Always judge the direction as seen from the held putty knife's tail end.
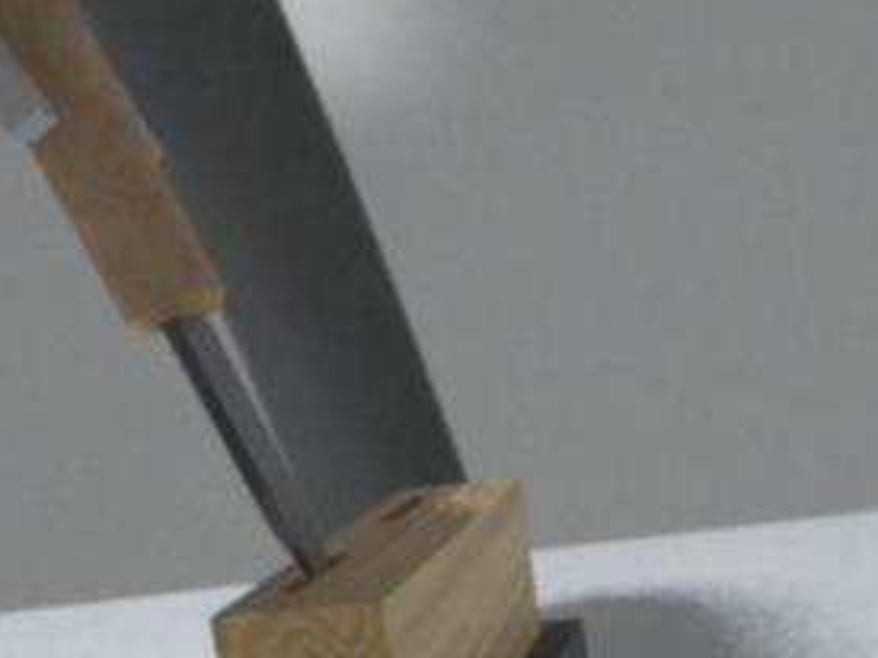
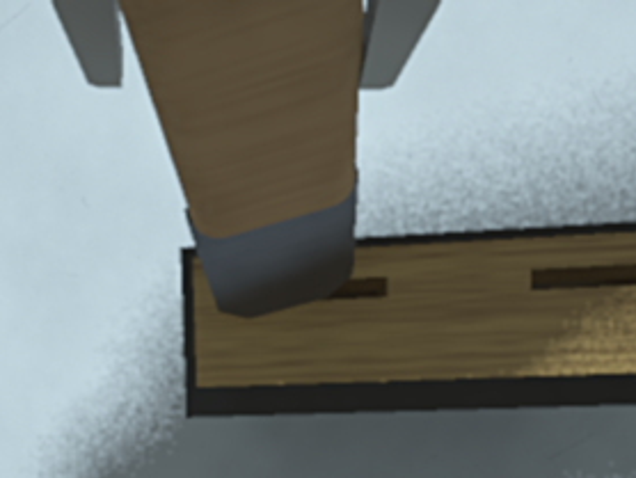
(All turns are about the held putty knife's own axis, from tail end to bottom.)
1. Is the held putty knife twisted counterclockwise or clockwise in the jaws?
Counterclockwise

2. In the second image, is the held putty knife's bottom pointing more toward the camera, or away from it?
Away

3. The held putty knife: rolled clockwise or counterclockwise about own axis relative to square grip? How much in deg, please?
12 degrees counterclockwise
